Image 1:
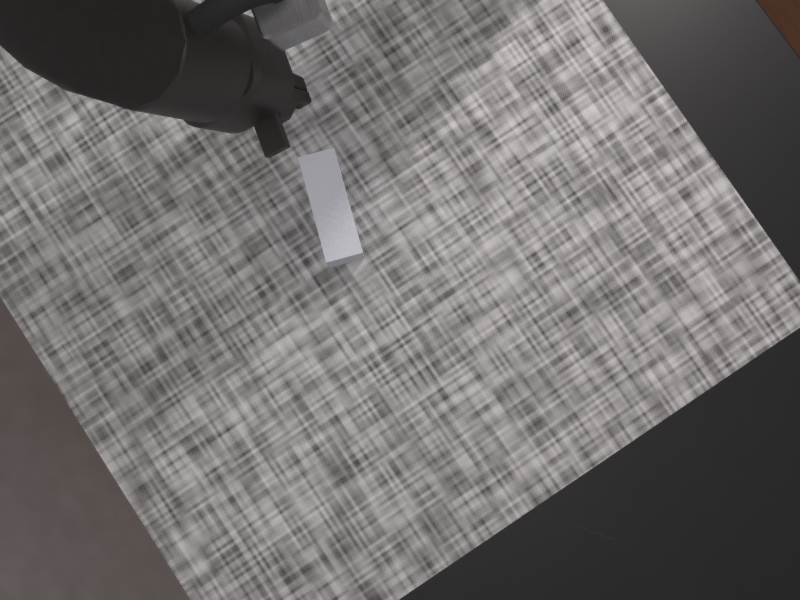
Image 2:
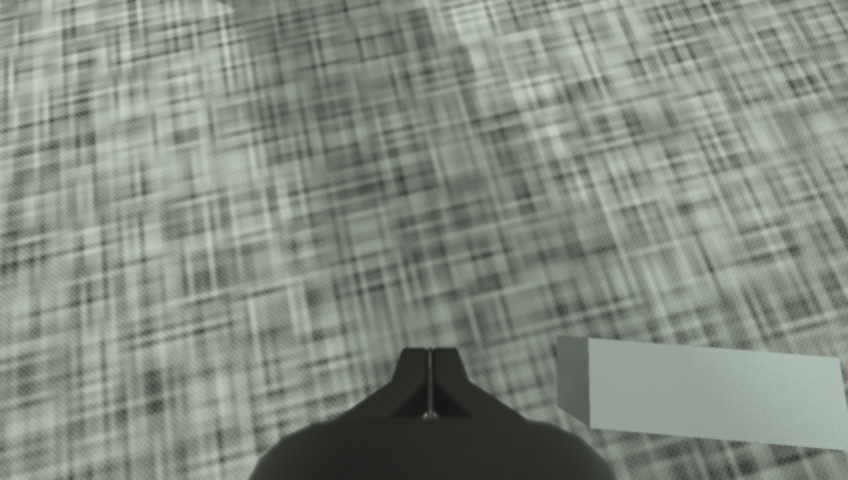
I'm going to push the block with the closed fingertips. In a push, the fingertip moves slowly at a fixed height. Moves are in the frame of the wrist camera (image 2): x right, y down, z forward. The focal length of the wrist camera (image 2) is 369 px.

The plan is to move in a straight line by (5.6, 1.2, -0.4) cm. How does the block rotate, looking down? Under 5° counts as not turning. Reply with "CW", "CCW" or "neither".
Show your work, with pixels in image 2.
The push goes from (430, 363) to (609, 405).
In image 2, it goes mostly right.
The center of mass is at (683, 384).
The push's line passes below the center of mass.
Pushing right, below the center of mass, turns it counterclockwise.
Answer: CCW
